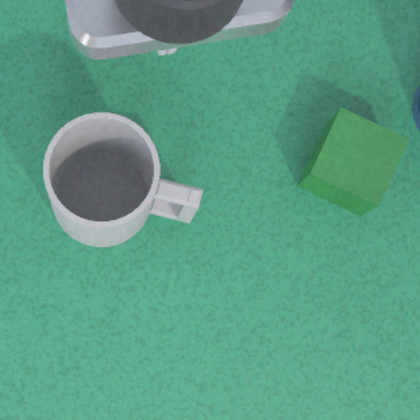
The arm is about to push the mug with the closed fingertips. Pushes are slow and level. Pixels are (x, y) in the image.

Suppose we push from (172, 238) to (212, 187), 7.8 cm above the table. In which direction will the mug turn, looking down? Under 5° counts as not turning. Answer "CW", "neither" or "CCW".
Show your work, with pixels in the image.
In the image, it goes mostly up.
The center of mass is at (111, 188). Projected to the push's height, it's at (111, 179).
The push's line passes right of the center of mass.
Pushing up, right of the center of mass, turns it counterclockwise.
Answer: CCW
